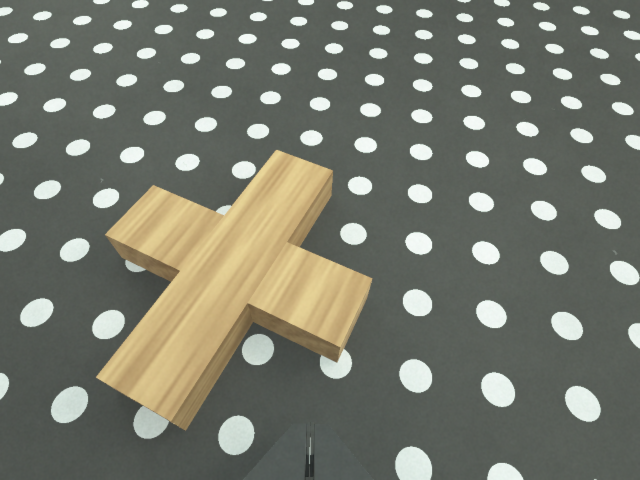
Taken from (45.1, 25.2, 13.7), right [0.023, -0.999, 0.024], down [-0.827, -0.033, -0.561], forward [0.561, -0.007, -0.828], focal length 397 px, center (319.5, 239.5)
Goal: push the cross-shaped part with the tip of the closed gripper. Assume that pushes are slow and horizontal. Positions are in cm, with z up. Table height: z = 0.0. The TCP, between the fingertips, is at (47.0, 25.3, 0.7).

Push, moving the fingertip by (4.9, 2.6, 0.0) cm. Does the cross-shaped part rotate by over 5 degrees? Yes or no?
No
